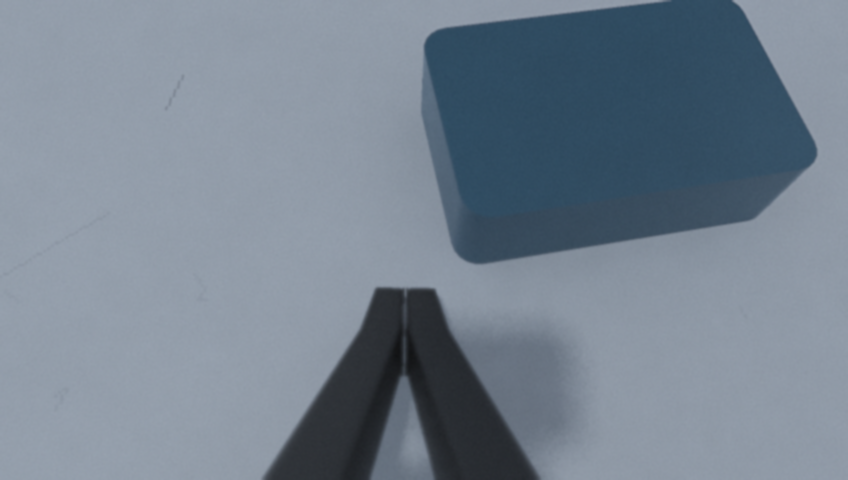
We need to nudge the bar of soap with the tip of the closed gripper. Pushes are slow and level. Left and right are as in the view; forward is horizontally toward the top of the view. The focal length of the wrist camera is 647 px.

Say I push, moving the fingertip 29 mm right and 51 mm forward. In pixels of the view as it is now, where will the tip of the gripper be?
(520, 127)

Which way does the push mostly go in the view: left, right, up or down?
up

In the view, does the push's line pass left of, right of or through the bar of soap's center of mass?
Left of it

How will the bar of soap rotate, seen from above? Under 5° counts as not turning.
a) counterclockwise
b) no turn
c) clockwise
c

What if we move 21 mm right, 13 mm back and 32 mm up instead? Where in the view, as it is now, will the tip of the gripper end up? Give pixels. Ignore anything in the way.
(528, 323)

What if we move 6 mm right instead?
(430, 312)
